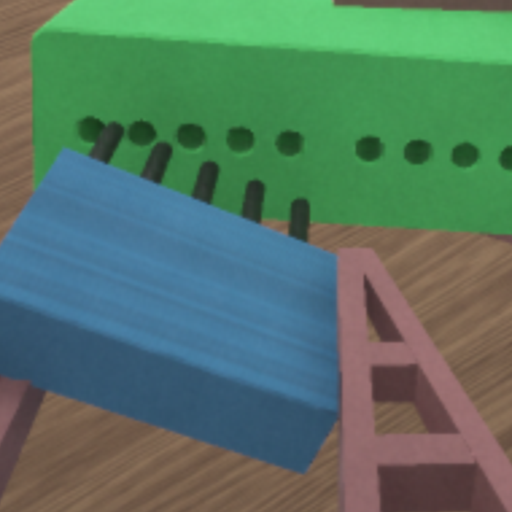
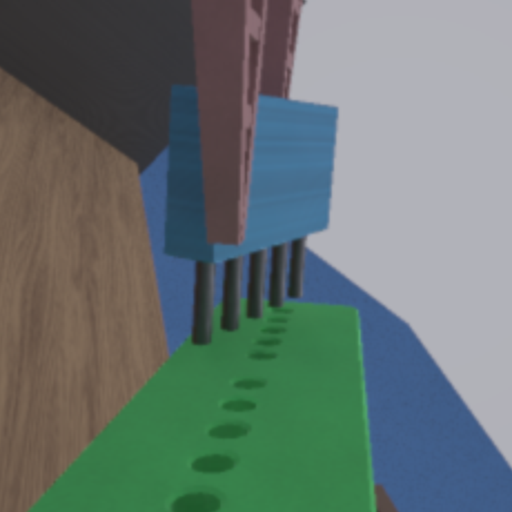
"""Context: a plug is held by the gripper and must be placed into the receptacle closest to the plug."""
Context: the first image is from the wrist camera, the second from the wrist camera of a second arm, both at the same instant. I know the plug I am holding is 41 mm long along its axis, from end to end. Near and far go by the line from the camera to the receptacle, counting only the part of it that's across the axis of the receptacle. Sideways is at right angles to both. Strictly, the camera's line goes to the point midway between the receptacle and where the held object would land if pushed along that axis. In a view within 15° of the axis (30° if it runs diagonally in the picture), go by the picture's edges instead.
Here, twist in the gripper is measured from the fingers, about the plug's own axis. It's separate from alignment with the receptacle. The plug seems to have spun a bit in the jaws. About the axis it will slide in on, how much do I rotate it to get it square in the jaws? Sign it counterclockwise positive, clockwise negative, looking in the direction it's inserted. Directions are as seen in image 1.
23°
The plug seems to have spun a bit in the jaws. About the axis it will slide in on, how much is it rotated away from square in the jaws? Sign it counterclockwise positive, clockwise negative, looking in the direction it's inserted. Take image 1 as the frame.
-23°
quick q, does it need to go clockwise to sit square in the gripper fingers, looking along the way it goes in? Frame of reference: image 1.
no
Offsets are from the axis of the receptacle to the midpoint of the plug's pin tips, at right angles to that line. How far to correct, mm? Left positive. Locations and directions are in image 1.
5 mm
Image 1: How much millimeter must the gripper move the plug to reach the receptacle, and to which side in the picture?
5 mm to the left
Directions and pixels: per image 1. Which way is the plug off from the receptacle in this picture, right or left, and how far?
Right, 5 mm
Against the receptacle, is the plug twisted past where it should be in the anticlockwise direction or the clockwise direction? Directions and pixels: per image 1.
clockwise
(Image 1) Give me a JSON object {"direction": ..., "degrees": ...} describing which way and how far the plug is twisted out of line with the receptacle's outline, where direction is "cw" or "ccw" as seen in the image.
{"direction": "cw", "degrees": 23}
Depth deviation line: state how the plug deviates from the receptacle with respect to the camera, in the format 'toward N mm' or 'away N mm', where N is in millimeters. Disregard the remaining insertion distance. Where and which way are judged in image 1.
away 2 mm
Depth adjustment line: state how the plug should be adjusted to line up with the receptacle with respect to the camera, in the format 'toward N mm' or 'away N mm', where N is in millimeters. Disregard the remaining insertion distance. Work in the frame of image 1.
toward 2 mm
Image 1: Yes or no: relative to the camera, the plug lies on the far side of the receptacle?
Yes
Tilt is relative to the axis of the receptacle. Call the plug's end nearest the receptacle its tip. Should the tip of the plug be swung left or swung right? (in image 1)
It should be swung right.
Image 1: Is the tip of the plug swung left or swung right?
It's swung left.
